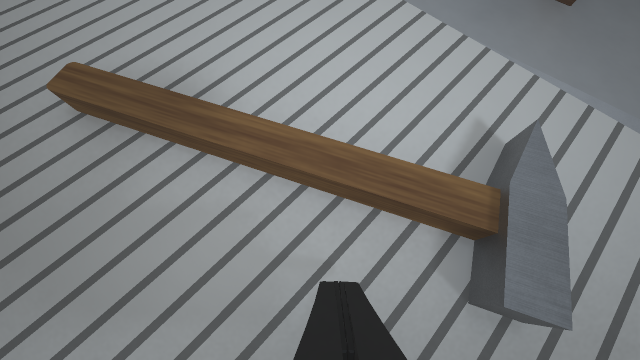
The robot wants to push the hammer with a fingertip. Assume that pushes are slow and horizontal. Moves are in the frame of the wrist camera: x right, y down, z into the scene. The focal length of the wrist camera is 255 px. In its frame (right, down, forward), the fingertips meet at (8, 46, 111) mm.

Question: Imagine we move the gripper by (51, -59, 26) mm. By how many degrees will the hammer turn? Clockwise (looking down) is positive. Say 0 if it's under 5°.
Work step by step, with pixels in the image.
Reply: The push goes from (338, 285) to (429, 156).
In the image, it goes mostly up.
The center of mass is at (474, 214).
The push's line passes left of the center of mass.
Pushing up, left of the center of mass, turns it clockwise.
Answer: 34

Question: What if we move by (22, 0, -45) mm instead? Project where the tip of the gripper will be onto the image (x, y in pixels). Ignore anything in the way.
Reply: (435, 355)

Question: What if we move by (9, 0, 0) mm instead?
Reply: (358, 285)

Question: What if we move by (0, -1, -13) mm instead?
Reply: (340, 297)

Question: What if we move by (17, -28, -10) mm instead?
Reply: (383, 226)

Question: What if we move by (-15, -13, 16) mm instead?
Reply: (306, 246)

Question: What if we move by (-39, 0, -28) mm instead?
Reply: (226, 321)
